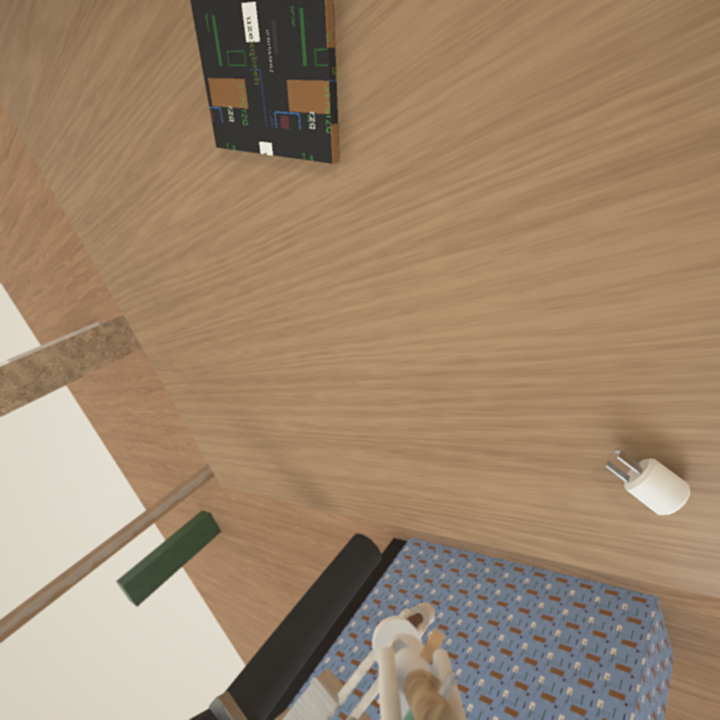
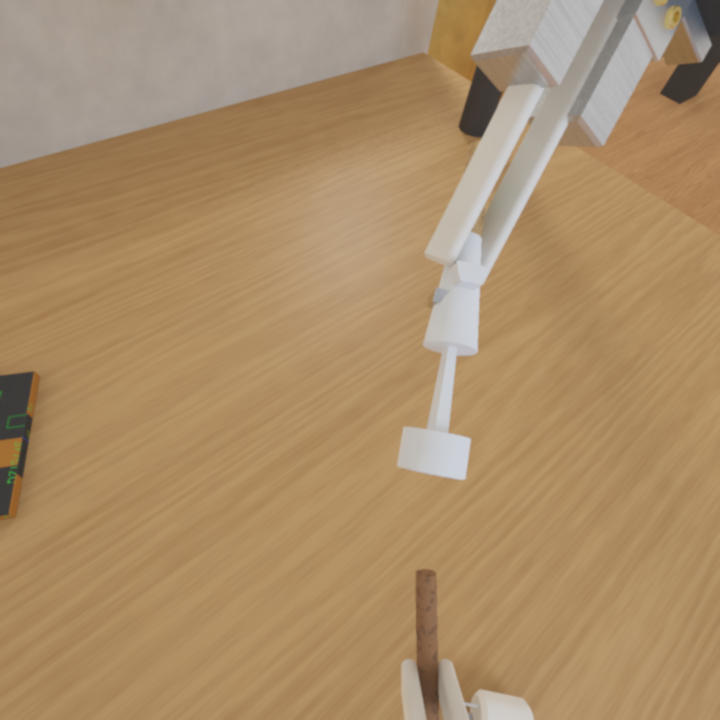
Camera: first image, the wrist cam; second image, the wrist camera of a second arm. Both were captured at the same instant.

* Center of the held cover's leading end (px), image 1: (395, 642)
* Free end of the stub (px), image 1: (406, 626)
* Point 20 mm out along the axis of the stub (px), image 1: (401, 630)
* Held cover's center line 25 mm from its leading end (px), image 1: (402, 656)
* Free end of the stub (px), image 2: (425, 573)
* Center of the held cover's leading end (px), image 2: (430, 473)
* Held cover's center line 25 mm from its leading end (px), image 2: (445, 374)
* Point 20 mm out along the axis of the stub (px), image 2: (424, 491)
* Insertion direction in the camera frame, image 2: [0.01, 1.00, -0.07]
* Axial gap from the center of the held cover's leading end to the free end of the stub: 25.3 mm
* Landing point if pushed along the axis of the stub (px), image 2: (432, 578)
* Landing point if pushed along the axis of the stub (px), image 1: (403, 635)
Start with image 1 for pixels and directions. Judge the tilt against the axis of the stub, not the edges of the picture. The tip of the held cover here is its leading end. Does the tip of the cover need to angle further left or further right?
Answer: Further right
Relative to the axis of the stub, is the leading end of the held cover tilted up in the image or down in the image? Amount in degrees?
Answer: 3.0° up
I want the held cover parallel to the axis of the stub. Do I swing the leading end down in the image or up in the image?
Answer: Down
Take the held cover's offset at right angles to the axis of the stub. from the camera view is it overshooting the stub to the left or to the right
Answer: to the left
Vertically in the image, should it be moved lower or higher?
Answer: Higher
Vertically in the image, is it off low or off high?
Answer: Low
